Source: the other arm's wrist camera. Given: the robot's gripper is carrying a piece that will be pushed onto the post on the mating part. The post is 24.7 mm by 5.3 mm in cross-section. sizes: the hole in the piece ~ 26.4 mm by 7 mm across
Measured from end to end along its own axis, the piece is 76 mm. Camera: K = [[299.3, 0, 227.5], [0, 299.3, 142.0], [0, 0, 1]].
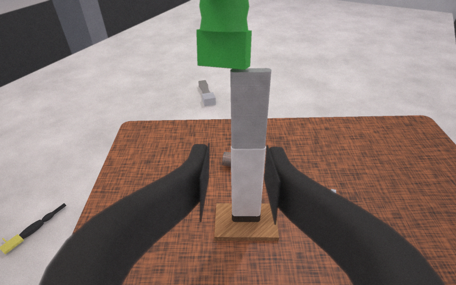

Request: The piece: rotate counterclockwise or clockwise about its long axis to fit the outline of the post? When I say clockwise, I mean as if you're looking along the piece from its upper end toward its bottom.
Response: Counterclockwise
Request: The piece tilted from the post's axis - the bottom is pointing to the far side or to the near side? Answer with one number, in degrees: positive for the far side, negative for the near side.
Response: -15
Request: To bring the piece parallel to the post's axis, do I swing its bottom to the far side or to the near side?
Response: Far side
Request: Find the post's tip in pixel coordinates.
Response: (250, 70)
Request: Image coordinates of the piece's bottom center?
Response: (223, 66)
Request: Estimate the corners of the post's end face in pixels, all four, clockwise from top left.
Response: (230, 68), (270, 67), (271, 72), (230, 72)
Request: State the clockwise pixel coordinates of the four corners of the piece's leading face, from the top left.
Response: (196, 65), (204, 62), (250, 66), (245, 69)
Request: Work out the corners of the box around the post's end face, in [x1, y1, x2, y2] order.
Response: [230, 67, 271, 72]
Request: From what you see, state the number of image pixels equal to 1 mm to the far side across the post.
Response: 0.8
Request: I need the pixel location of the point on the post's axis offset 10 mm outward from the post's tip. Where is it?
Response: (251, 54)
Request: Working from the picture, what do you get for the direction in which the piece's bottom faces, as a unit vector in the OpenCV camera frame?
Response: [-0.01, 0.91, 0.42]
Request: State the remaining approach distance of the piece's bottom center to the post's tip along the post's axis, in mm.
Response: 2.3 mm
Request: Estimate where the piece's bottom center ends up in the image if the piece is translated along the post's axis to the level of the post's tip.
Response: (223, 69)
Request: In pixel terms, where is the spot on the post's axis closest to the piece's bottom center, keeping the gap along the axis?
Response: (250, 66)
